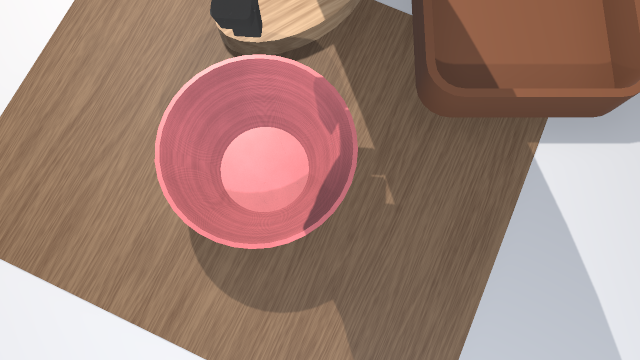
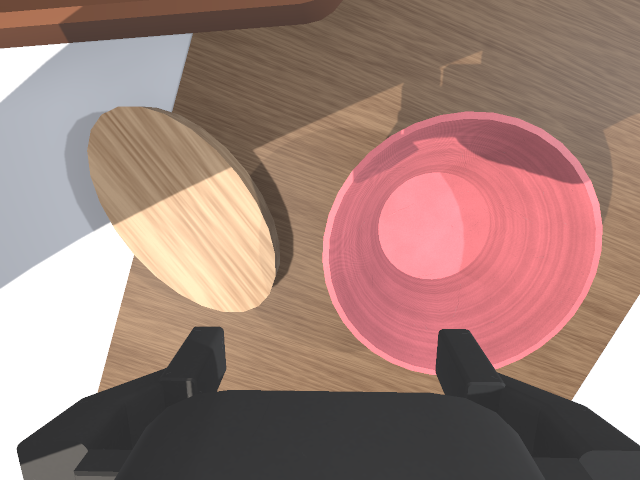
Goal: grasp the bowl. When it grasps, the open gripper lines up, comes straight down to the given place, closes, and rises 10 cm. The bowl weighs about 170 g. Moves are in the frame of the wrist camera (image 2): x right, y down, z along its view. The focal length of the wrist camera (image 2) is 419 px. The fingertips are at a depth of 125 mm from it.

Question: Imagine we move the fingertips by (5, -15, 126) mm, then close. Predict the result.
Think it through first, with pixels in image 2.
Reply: Open fingertips: (280, 269) and (386, 269)
Their height above the table: 50 mm
Way in: clear.
The fingers overlap it by 17 mm from their tips.
Width at the pads: 14 mm
Once gripped, the pads press on it about 15° from head-on.
Weight: about 170 g
Center of mass: (442, 237), 70 mm horizontally from the middle of where it's gripped
That's more twist than the pads can resist.
Answer: It swings in the fingers, since they grip too far from its center of mass.

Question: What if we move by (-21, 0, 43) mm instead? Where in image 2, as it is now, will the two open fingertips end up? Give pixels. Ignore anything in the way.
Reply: (198, 320) and (354, 322)

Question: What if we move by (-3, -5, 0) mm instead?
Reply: (215, 331) and (426, 333)
